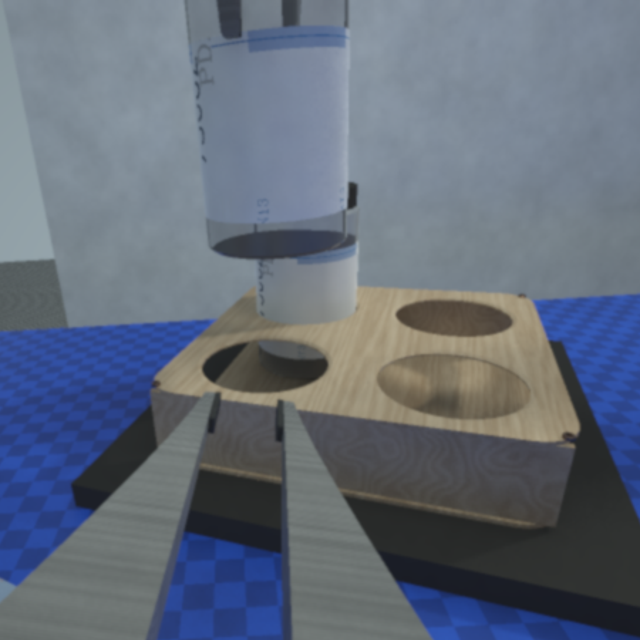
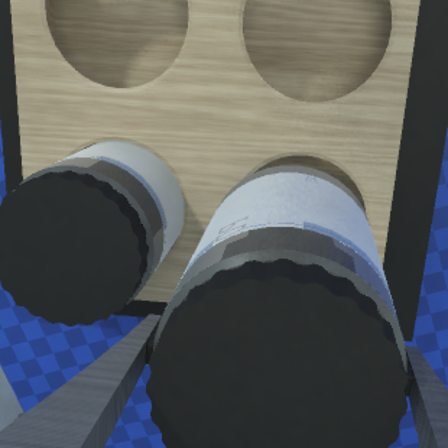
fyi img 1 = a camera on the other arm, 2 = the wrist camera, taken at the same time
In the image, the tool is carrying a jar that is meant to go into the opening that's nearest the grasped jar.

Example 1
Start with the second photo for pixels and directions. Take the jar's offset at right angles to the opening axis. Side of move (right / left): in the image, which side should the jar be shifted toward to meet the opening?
Right

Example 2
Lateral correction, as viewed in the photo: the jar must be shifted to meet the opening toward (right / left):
Right

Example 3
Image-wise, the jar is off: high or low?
High

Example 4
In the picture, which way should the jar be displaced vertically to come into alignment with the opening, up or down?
Down

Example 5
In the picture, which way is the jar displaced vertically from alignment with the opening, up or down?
Up
